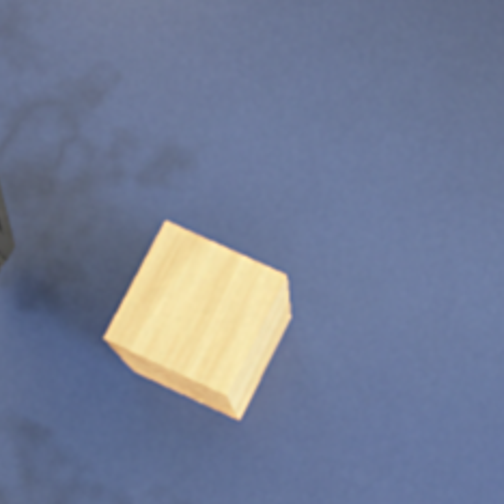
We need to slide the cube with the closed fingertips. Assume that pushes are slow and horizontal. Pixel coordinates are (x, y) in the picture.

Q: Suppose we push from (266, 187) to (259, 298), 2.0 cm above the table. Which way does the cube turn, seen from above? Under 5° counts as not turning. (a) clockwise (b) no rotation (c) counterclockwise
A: a
